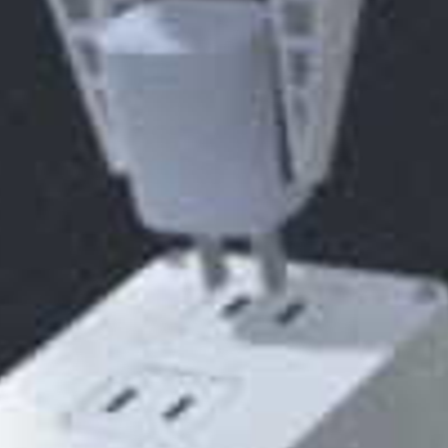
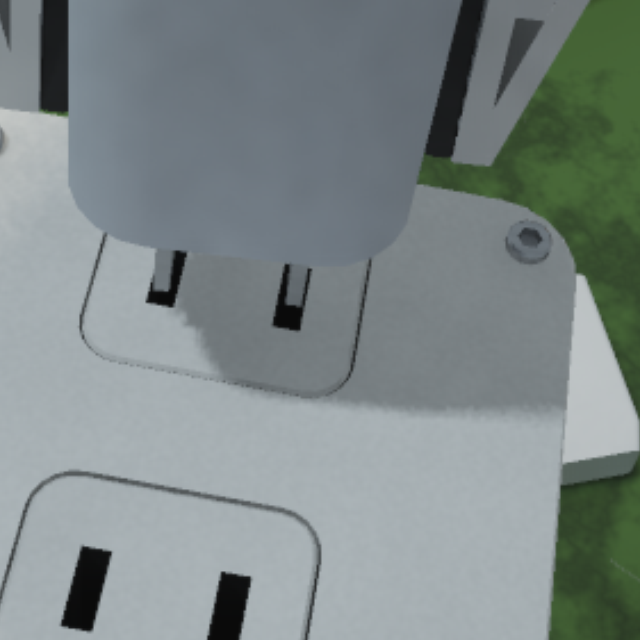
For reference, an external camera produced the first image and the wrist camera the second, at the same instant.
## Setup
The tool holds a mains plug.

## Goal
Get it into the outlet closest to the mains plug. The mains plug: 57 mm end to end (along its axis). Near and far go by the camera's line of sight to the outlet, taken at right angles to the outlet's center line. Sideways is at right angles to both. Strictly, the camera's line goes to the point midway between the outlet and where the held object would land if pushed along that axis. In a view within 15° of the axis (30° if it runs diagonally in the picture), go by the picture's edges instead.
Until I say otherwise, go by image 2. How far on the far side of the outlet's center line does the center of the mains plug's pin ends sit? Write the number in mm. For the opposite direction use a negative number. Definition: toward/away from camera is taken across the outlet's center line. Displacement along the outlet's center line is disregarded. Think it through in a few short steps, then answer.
Image 2: tip at x=230, y=272, outlet at x=229, y=285
Image 1: tip at x=247, y=288, outlet at x=262, y=309
Let g be the gap along the axis, d the offset away from image 2's camera, and s the offset to the right in image 2
s ≈ -0.1 mm
In image 2 it looks 1.2 mm out along the axis: 0.54 g + 0.84 d = 1.2
In image 1 it looks 4.6 mm out along the axis: 0.88 g + 0.37 d - 0.28 s = 4.6
Solving: g = 6.3 mm, d = -2.6 mm
Final answer: -2.6

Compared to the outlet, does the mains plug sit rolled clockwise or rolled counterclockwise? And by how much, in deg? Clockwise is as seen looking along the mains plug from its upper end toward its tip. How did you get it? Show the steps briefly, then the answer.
Across its tip, its midline runs from x=157, y=264 to x=303, y=280
Matched to the outlet, that would run from x=158, y=259 to x=302, y=286
So it's rolled about 5° counterclockwise
Final answer: 5° counterclockwise

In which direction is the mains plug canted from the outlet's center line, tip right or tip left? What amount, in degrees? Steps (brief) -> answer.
Tip at x=230, y=272
30 mm back along its center line: x=254, y=76
If it were straight, that would be at x=254, y=76
The difference has a component of 0.0 px left
At about 11.9 px/mm, that's 0.0 / 11.9 = 0.0 mm
Its upper end leans asin(0.0 / 30) = 0° that way
Final answer: 0°

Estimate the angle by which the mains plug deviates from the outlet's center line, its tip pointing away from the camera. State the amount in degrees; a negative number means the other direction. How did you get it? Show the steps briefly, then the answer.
Tip at x=230, y=272
30 mm back along its center line: x=254, y=76
If it were straight, that would be at x=254, y=76
The difference has a component of 0.0 px farther from the camera
At about 9.15 px/mm, that's 0.0 / 9.15 = 0.0 mm
Its upper end leans asin(0.0 / 30) = 0° that way
Final answer: 0

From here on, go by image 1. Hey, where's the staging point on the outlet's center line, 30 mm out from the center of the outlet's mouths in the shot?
x=229, y=172

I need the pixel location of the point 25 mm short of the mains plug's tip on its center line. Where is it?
x=220, y=173

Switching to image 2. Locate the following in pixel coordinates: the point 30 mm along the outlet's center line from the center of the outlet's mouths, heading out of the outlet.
x=252, y=99

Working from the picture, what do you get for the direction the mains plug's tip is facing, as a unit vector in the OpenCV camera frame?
[-0.14, 0.64, 0.76]

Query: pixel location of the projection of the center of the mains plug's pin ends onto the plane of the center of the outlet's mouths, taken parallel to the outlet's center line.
x=226, y=306

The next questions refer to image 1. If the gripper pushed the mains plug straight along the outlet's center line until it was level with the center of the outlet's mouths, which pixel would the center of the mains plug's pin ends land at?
x=254, y=316

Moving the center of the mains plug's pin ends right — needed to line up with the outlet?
yes

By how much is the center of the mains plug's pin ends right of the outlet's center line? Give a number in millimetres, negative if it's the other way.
-1.6
